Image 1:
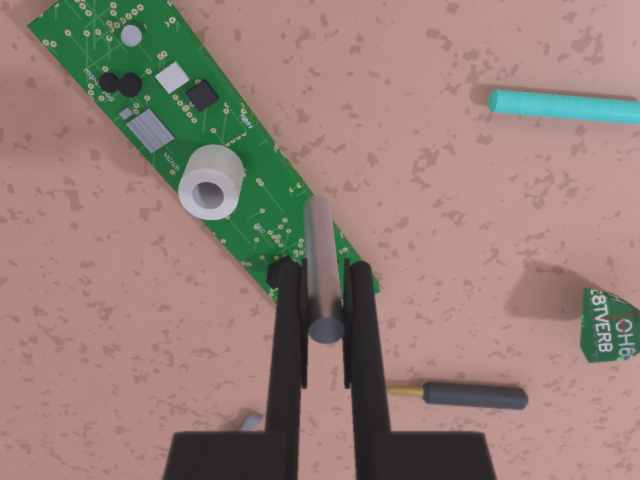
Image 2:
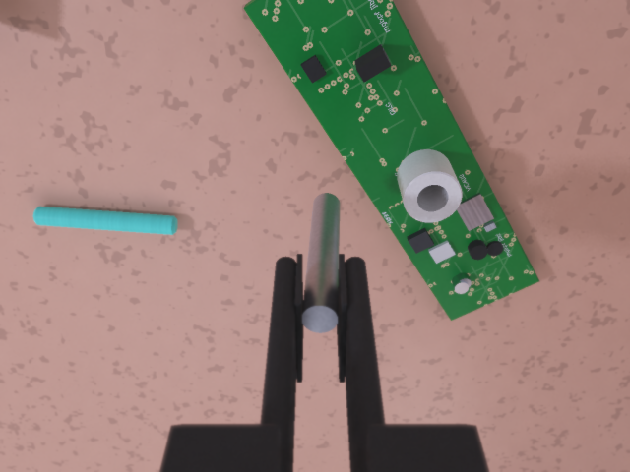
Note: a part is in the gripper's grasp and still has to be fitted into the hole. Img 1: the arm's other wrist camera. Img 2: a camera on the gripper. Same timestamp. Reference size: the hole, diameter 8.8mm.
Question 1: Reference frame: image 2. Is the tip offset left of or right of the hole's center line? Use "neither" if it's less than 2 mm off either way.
left
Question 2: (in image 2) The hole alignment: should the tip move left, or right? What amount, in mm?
right, 29.3 mm
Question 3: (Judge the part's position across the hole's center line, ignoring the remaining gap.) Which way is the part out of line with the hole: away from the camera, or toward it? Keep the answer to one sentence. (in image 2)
It is out of line toward the camera.
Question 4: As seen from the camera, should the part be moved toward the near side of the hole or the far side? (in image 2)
far
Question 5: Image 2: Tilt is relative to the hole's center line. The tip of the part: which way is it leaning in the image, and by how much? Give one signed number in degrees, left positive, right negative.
-3°
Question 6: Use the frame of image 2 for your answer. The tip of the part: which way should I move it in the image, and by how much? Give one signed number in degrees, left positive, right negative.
3°
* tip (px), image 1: x=316, y=207
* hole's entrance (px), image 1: x=208, y=195
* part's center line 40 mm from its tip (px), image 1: x=324, y=305
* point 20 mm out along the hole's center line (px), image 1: x=195, y=236
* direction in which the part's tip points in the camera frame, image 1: [-0.05, -0.58, 0.81]
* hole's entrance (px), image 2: x=432, y=198
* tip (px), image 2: x=326, y=204
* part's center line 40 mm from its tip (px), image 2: x=321, y=296
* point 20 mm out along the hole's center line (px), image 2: x=446, y=236
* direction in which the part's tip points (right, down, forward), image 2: [0.05, -0.55, 0.84]
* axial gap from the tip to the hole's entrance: 4.9 mm
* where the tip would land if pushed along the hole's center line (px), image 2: x=326, y=196
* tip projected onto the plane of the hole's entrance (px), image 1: x=317, y=198
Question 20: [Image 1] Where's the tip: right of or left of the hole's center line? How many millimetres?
right, 29.8 mm
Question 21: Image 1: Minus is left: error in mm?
29.8 mm
